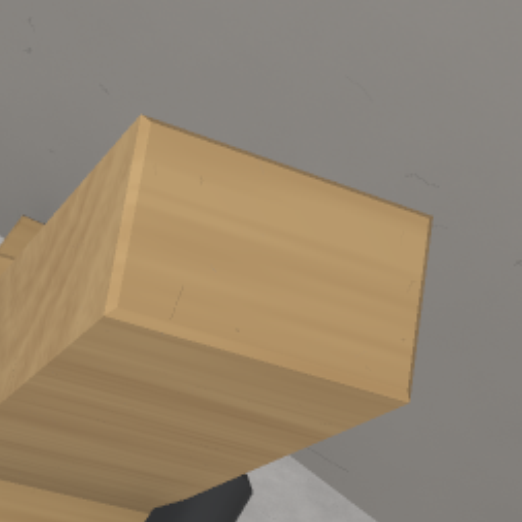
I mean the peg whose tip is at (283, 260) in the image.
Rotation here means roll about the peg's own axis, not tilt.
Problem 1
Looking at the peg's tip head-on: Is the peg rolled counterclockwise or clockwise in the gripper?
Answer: Counterclockwise

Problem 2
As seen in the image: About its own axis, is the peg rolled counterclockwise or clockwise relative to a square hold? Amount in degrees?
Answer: Counterclockwise, 22 deg

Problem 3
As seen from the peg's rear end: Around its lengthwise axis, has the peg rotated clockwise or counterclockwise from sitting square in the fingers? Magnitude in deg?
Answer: Clockwise, 22 deg

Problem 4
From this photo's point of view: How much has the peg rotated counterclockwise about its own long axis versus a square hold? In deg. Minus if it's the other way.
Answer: 22
